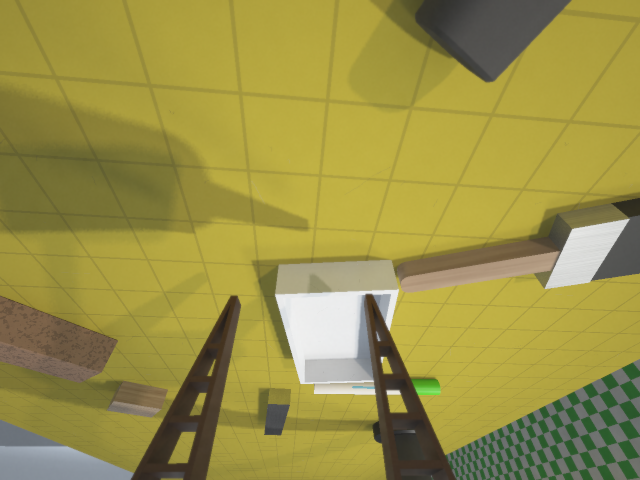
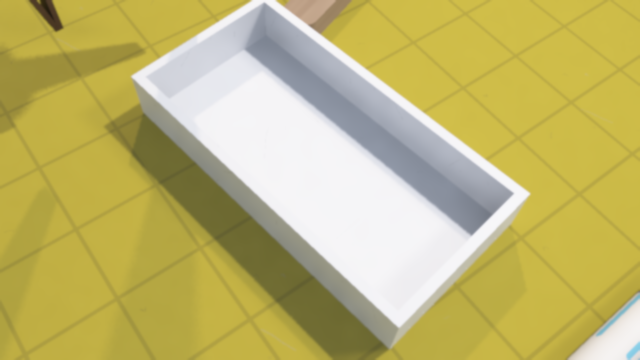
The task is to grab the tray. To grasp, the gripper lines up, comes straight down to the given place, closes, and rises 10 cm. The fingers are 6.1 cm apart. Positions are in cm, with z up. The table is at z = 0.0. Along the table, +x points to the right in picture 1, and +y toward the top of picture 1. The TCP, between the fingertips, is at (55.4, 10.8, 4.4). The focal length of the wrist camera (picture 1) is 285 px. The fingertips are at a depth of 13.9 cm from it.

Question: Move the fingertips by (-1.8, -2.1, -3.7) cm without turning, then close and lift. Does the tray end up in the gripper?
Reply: No

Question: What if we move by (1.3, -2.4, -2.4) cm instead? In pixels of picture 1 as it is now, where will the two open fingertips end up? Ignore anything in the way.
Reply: (276, 289) and (376, 287)

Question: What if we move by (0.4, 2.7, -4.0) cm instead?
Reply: (250, 206) and (367, 204)

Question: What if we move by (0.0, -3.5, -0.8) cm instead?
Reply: (253, 322) and (356, 320)

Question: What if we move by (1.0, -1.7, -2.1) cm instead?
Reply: (269, 286) and (374, 285)

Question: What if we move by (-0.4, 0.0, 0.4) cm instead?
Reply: (229, 306) and (357, 304)

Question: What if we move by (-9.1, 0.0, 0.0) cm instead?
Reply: (51, 302) and (176, 300)

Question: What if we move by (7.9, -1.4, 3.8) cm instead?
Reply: (412, 393) and (555, 391)
